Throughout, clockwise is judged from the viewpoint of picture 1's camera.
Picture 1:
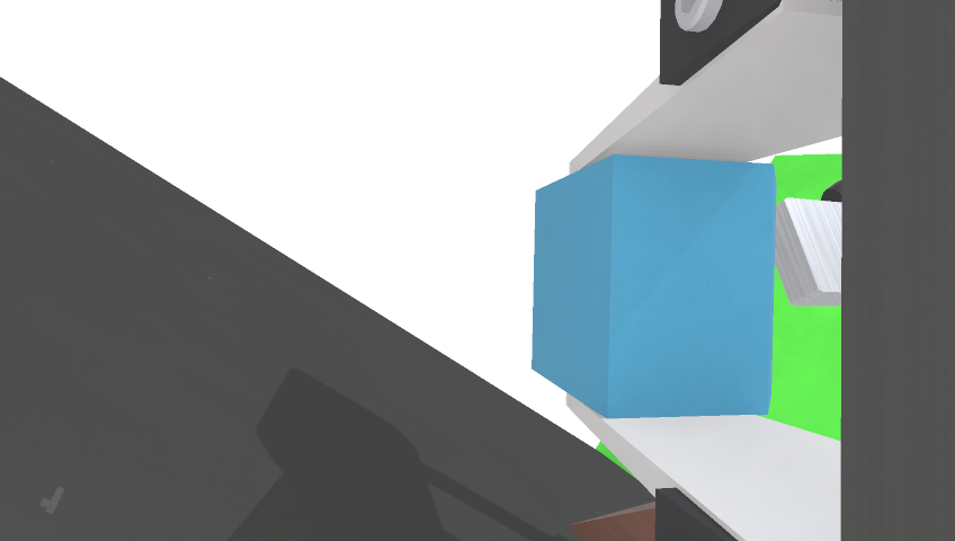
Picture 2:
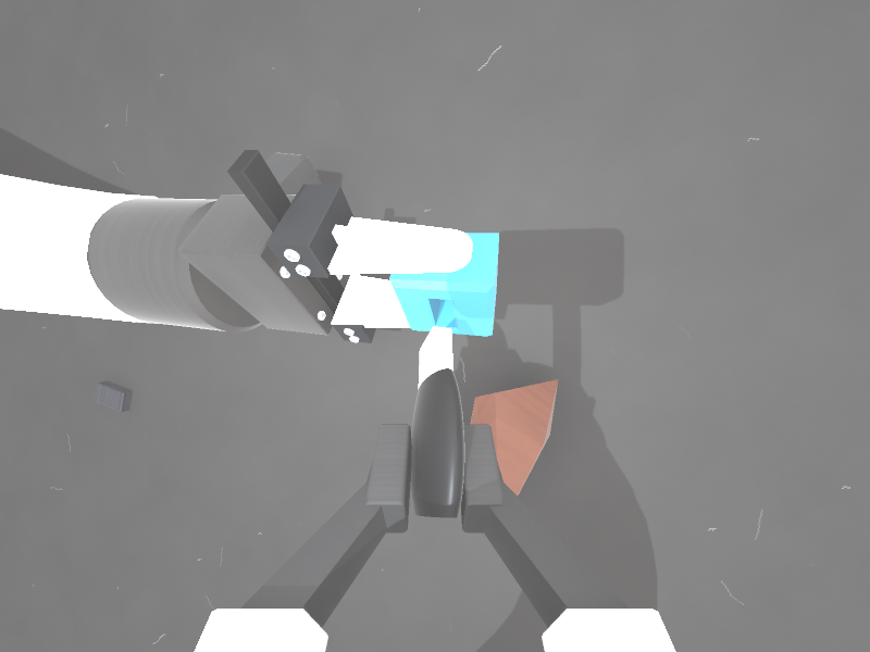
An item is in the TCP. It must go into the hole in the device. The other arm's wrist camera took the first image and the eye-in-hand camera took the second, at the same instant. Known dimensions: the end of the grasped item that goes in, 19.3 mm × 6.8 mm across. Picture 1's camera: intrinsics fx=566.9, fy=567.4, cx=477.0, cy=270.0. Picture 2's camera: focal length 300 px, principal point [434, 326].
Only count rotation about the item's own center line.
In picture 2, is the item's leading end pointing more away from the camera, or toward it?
away
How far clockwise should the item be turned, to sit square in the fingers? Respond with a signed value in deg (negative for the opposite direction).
16.6
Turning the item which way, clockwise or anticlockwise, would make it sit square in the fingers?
clockwise
